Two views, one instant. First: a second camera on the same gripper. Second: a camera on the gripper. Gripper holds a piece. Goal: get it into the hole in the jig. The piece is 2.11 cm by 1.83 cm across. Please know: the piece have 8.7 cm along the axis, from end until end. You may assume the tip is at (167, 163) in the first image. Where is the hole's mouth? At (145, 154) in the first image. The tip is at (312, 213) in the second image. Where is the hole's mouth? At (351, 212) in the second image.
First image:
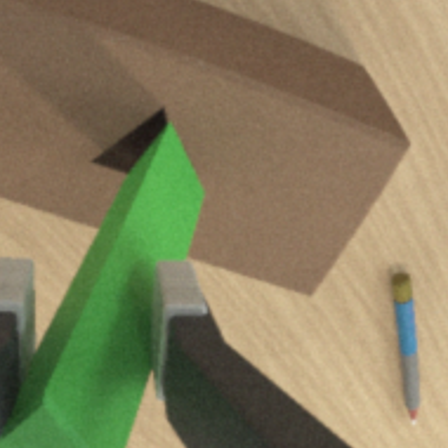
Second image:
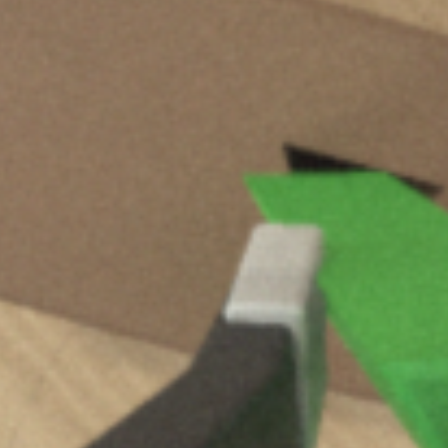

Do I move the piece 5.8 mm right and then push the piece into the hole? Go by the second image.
Not yet. Swing the piece's tail end 9 degrees left, pivoting on its tip. Turn it 15 degrees clockwise, as seen from its tail end. Then make that move, and guide it straight in.
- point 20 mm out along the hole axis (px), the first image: (138, 198)
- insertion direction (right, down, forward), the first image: [0.17, -0.57, 0.80]
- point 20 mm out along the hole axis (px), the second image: (359, 236)
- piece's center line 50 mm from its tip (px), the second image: (396, 304)
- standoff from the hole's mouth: 2.9 mm
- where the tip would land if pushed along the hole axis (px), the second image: (312, 210)
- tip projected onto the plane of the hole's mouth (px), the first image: (167, 157)
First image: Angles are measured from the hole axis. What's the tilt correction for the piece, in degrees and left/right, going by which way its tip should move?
9° left
